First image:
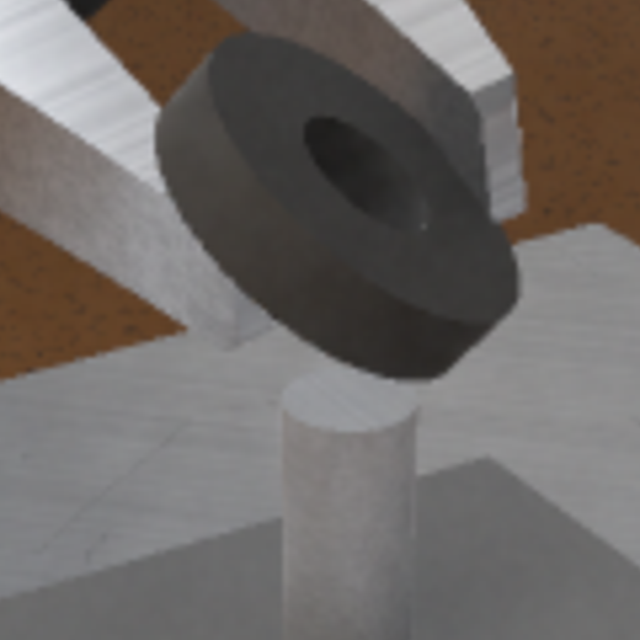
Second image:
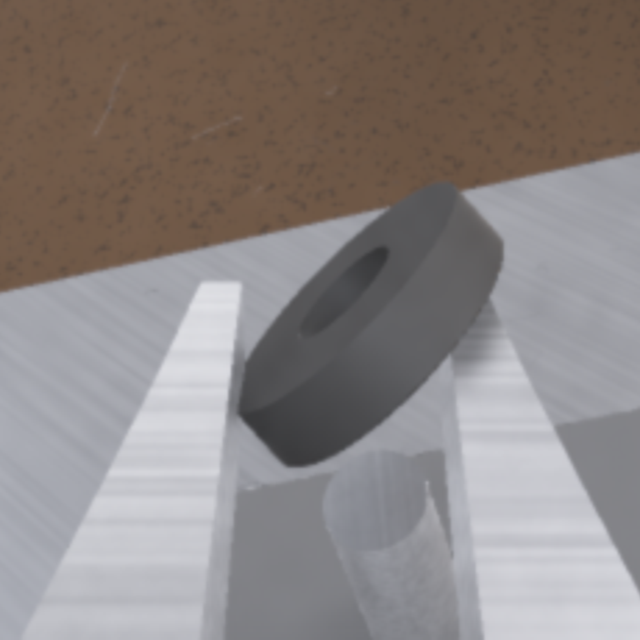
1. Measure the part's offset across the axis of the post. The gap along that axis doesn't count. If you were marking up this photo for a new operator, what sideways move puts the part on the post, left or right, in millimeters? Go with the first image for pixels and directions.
Right, 3.0 mm

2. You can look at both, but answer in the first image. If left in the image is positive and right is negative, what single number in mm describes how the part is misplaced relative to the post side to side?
+3.0 mm

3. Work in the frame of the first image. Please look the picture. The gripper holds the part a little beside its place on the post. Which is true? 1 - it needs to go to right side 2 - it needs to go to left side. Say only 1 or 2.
1

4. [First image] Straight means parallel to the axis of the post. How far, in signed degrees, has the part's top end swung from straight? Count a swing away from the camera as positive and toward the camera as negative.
-7°

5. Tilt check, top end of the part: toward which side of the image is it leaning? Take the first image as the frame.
Right

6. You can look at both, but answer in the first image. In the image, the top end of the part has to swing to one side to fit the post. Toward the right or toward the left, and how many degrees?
Toward the left, 38°

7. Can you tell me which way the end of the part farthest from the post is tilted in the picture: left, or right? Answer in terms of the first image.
Right

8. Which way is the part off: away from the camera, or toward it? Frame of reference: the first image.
toward

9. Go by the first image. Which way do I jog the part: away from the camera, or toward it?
away
